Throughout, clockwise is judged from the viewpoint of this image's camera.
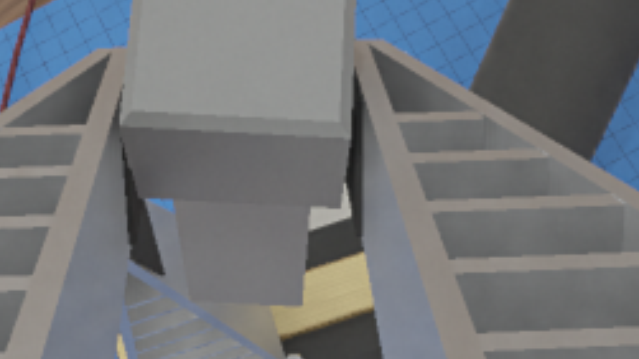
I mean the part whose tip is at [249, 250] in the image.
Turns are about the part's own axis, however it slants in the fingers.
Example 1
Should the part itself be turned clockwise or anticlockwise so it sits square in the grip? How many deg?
anticlockwise, 5°
